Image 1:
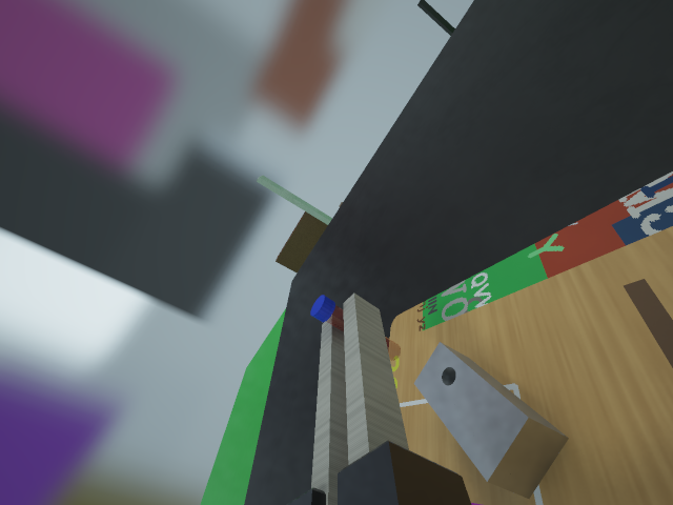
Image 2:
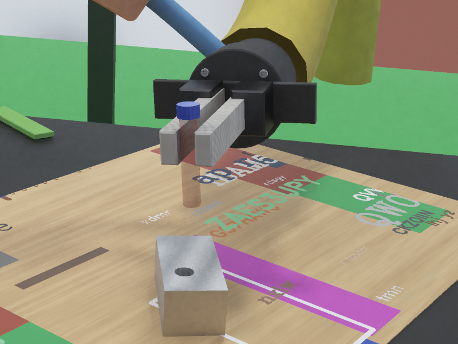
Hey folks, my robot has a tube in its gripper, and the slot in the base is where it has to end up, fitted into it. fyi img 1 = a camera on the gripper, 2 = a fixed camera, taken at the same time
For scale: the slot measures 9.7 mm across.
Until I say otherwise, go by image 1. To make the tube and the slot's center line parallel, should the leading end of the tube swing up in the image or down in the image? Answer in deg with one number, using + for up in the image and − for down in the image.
3.7

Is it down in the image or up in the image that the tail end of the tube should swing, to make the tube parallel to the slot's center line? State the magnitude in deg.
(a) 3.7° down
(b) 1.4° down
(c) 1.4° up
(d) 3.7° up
a

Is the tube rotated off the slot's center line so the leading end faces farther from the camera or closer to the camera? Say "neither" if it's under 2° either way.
Farther

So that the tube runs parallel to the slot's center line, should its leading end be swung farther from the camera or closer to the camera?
Closer
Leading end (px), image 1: [395, 352]
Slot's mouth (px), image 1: [448, 376]
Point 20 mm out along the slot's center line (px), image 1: [420, 361]
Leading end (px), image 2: [191, 205]
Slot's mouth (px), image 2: [184, 271]
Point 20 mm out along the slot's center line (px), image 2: [186, 234]
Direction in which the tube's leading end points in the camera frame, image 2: [0.03, 0.95, 0.31]
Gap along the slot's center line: 35.4 mm
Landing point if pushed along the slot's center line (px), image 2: [188, 271]
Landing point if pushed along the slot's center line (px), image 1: [446, 379]

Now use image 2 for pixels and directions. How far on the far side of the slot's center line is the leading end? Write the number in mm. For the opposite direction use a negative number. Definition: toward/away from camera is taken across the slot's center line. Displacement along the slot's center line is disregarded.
0.2
